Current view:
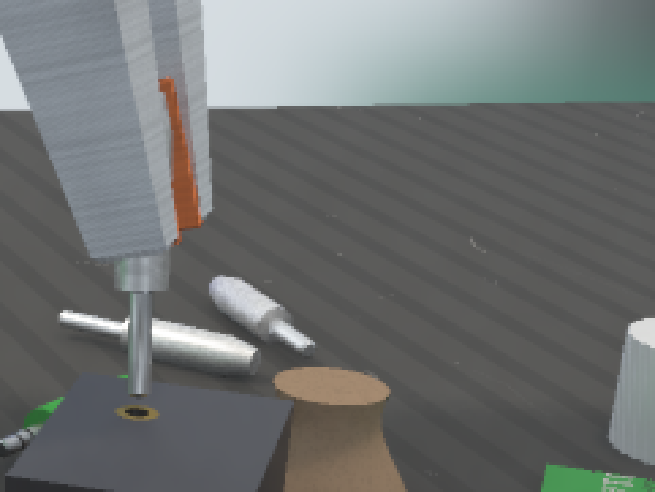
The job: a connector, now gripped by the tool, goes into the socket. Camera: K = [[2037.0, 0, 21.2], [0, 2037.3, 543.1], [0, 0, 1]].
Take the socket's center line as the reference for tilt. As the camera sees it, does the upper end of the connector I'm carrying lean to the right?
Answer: No
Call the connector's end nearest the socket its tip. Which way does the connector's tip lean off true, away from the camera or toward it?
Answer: Toward
